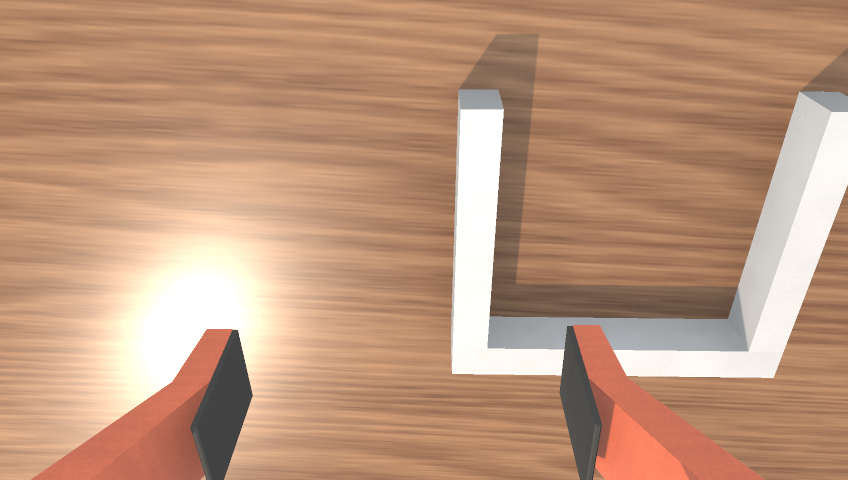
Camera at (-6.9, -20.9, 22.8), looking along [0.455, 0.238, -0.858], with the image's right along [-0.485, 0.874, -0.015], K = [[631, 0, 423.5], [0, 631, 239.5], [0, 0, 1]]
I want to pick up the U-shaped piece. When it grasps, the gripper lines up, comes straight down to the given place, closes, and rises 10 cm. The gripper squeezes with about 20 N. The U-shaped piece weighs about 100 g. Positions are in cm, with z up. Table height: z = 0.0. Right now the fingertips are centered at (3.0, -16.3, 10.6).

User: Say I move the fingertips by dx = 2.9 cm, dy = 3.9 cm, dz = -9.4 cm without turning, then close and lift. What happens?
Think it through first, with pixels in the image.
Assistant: Open fingertips: (367, 290) and (561, 288)
Their height above the table: 1.1 cm
Way in: clear.
The fingers overlap it by 1.1 cm from their tips.
Width at the pads: 1.4 cm
Once gripped, the pads press on it head-on.
Weight: about 100 g
Center of mass: (622, 279), 6.2 cm horizontally from the middle of where it's gripped
The pads can hold that.
Answer: It's held firmly, and lifts cleanly.
